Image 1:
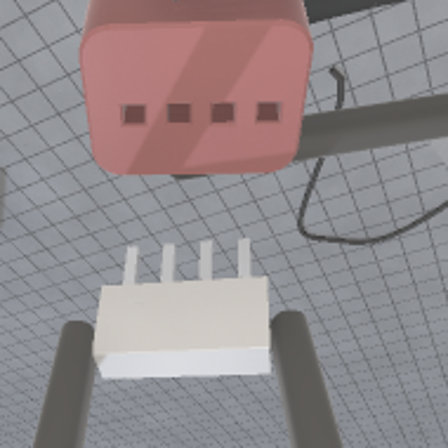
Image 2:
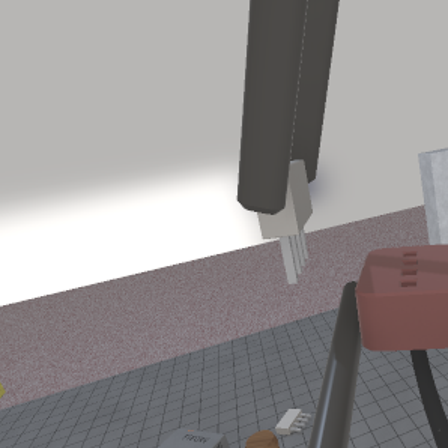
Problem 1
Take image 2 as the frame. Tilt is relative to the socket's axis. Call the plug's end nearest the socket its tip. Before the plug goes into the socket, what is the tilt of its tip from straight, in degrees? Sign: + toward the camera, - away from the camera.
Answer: +3°
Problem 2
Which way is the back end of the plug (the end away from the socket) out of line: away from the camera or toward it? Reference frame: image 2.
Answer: Away from the camera
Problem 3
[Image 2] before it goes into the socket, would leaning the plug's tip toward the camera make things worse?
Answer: yes
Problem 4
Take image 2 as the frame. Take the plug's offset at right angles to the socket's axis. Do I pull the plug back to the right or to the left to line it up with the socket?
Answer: right
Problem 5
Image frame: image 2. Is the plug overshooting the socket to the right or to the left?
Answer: left
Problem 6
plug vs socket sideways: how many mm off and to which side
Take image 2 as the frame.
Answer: 31.4 mm, left
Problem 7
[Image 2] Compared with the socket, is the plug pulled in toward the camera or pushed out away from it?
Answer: Pushed out
